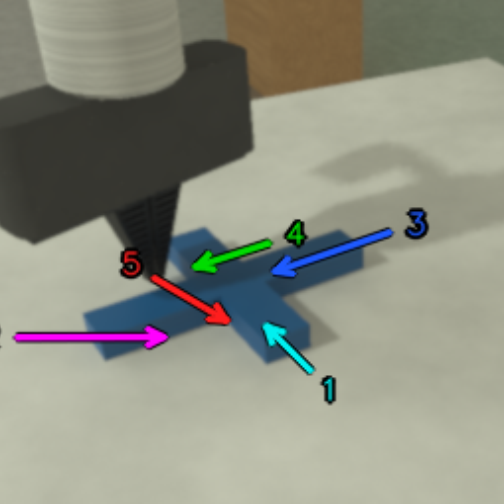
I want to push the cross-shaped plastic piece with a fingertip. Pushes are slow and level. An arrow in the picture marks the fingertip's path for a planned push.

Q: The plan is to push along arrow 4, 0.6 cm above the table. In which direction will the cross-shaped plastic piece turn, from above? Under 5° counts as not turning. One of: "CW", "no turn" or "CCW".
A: CCW
